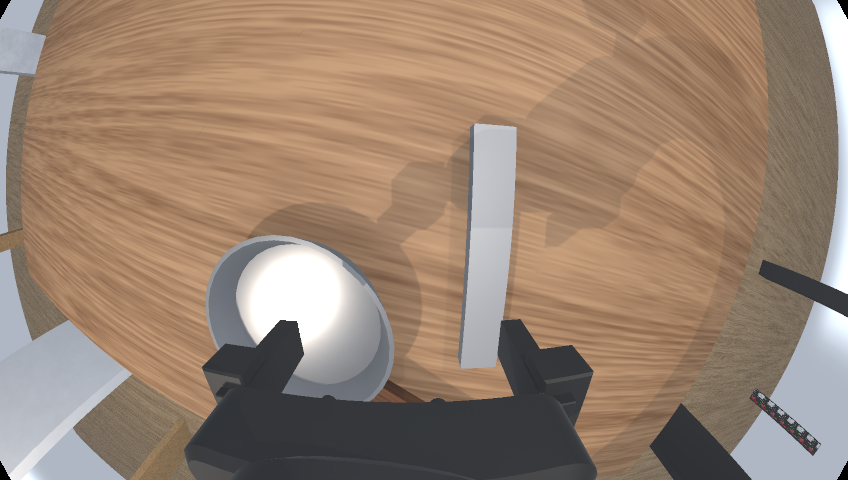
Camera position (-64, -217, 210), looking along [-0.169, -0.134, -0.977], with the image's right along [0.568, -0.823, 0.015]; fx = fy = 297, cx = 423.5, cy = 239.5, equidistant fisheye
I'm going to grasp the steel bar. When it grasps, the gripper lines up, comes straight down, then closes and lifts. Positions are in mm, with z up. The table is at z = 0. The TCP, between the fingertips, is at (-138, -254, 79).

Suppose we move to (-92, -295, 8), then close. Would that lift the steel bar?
Yes.

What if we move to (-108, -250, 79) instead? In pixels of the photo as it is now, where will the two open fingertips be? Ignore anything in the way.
(317, 293) and (529, 290)

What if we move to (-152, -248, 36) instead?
(307, 315) and (463, 316)
